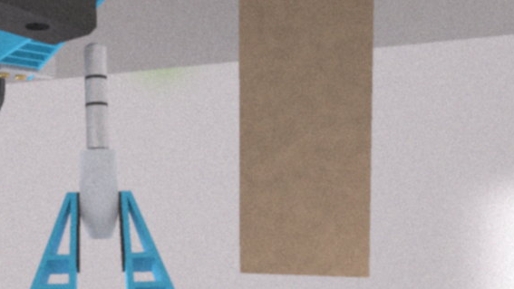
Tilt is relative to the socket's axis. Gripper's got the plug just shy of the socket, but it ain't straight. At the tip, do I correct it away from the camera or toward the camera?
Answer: Toward
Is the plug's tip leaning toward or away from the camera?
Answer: It's leaning away from the camera.
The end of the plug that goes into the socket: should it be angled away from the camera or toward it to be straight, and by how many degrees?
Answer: Toward the camera, 2°
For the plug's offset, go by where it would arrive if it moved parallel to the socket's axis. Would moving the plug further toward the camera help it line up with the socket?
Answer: Yes
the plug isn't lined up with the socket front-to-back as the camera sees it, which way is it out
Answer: back, away from the camera
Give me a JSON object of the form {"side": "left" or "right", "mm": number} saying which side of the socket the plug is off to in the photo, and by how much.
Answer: {"side": "right", "mm": 16}
